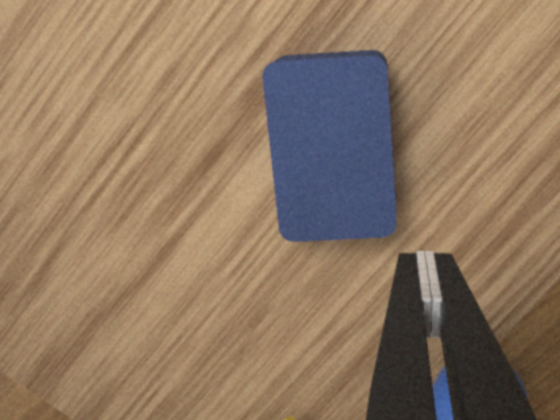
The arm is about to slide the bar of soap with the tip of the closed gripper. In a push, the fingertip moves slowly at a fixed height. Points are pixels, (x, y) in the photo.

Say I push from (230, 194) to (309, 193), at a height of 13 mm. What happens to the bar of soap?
It slides, and turns counterclockwise by about 20° (seen from above).
